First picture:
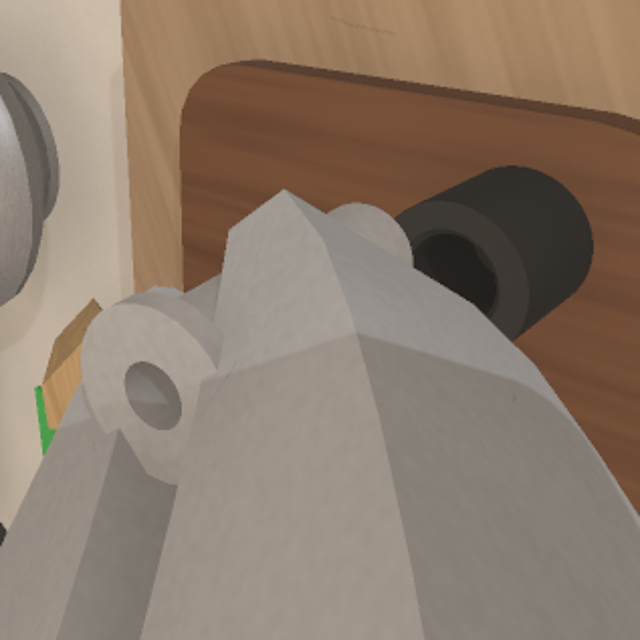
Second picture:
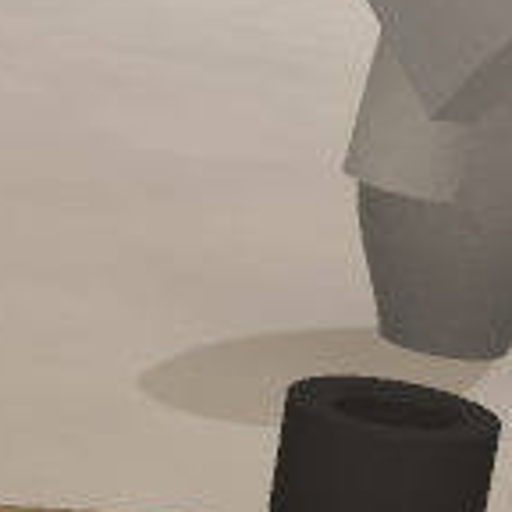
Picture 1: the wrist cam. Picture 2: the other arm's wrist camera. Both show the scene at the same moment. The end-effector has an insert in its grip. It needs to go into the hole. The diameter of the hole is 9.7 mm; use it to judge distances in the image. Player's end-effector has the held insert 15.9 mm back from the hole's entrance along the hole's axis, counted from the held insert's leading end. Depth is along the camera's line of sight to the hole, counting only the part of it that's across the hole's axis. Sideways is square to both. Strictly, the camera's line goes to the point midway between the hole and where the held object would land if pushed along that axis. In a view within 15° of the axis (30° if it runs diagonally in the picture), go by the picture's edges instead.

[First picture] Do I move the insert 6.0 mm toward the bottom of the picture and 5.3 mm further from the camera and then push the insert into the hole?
No. Swing the insert's rear end 4.2° toward the top of the picture and 5.3° further from the camera, pivoting on its leading end. Then make that move, and push it straight in.
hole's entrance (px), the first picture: (447, 281)
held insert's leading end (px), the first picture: (363, 254)
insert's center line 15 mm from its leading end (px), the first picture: (267, 318)
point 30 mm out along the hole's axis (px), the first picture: (254, 401)
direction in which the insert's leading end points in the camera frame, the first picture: [0.60, -0.30, 0.74]
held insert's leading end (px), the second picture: (397, 184)
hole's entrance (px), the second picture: (394, 407)
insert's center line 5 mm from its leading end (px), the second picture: (415, 123)
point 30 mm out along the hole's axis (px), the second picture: (459, 25)
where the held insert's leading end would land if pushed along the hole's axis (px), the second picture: (365, 377)
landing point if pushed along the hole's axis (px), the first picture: (455, 206)

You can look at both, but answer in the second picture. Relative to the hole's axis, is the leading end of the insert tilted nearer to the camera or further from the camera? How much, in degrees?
2.5° nearer

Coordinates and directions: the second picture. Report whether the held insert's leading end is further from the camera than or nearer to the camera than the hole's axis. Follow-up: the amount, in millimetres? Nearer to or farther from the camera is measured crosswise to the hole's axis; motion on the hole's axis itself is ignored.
7.6 mm further
